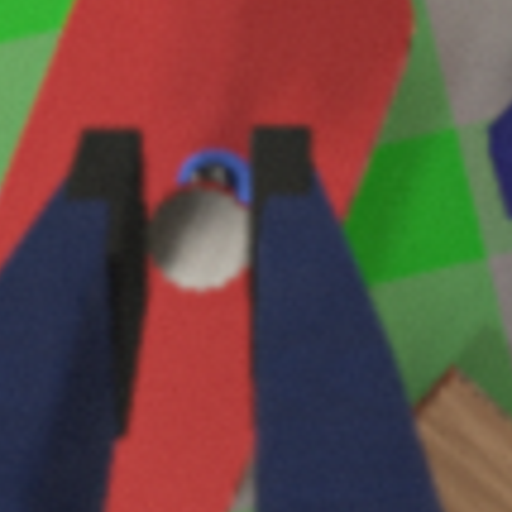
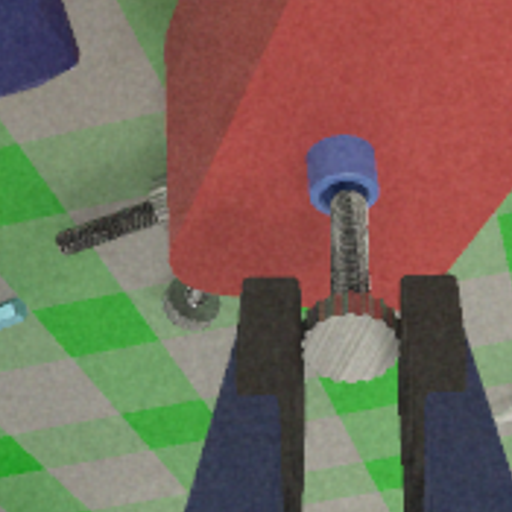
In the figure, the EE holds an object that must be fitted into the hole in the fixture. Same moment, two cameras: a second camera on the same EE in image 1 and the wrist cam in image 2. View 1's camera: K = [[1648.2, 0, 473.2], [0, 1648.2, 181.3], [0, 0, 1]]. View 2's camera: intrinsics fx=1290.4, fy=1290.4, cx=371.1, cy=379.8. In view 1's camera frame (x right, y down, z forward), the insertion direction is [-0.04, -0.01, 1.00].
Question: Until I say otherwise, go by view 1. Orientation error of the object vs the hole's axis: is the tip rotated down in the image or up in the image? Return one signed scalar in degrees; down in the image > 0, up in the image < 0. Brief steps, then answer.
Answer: Tip at (208, 181)
20 mm back along its center line: (202, 222)
If it were straight, that would be at (188, 183)
The difference has a component of 39.6 px down in the image
At about 8.66 px/mm, that's 39.6 / 8.66 = 4.6 mm
Its back end leans asin(4.6 / 20) = 13° that way, so its tip points up in the image
Final answer: -13

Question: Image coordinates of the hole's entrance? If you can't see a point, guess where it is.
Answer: (213, 186)

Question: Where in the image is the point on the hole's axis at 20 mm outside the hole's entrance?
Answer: (193, 187)

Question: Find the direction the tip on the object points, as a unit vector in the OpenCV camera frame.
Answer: [-0.12, -0.24, 0.96]

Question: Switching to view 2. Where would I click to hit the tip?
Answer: (348, 203)

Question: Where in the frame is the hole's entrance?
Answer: (344, 197)

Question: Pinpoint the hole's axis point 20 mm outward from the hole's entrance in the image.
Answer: (357, 324)

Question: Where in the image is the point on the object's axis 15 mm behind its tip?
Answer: (349, 280)

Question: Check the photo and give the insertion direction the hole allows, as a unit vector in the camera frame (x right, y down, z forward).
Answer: [-0.09, -0.87, 0.49]

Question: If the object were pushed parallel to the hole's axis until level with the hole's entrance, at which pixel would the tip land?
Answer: (348, 199)

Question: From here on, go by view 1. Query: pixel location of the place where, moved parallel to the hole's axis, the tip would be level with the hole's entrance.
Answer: (209, 181)

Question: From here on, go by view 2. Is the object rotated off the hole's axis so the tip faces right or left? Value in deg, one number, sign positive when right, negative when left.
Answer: 3

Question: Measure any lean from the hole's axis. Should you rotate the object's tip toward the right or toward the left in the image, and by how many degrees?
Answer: Toward the left, 3°
